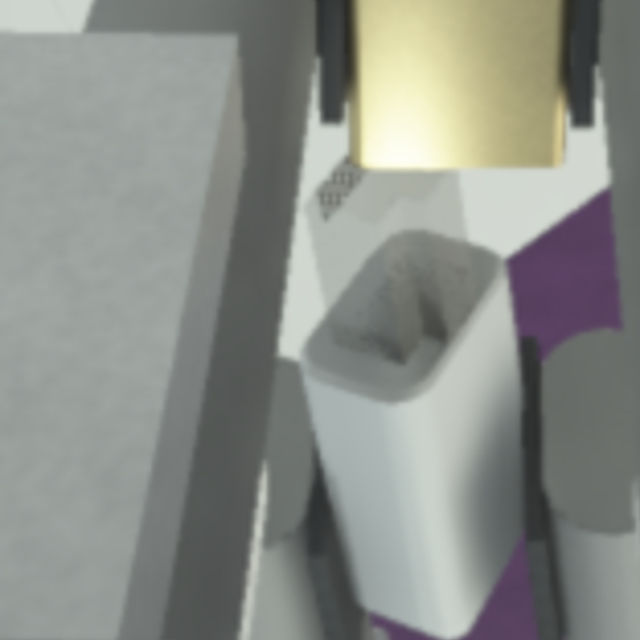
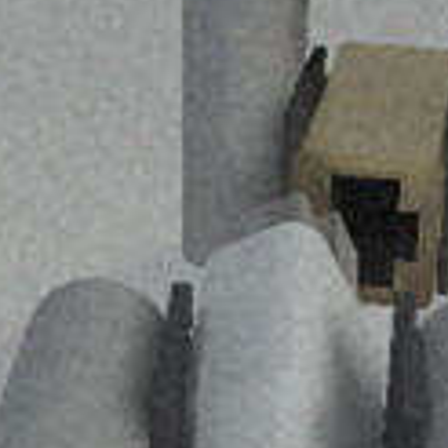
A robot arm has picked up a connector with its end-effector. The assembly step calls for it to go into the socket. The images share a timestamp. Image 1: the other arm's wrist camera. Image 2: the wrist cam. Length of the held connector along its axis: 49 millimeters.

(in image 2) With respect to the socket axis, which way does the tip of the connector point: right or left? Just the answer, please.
Left
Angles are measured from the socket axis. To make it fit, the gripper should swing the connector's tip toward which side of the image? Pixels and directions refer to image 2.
Right
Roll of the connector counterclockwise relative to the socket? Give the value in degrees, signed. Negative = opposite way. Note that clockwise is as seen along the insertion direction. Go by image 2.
27
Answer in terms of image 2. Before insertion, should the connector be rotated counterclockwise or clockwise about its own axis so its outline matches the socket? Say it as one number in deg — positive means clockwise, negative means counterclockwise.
27
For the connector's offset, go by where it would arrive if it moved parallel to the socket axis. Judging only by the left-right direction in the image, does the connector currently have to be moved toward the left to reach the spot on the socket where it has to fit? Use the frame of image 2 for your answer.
No
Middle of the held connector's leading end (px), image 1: x=378, y=164
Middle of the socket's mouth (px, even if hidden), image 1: x=457, y=98
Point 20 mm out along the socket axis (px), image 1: x=455, y=296
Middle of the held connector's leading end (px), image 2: x=296, y=251
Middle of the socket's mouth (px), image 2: x=362, y=232
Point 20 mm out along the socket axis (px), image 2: x=339, y=315
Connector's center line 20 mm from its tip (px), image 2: x=291, y=343
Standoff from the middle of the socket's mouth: 6.4 mm
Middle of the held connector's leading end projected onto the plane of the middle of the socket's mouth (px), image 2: x=305, y=226
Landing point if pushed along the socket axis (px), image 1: x=377, y=97
